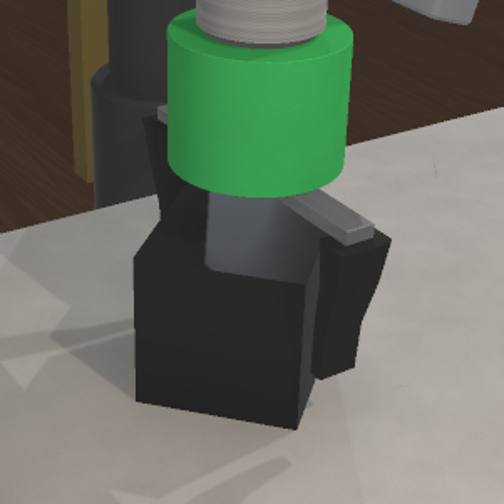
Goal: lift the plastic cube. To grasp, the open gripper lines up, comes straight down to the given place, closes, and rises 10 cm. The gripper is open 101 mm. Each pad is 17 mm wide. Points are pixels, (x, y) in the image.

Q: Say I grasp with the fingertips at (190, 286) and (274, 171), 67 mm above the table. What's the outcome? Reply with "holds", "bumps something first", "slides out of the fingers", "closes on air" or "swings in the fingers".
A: closes on air
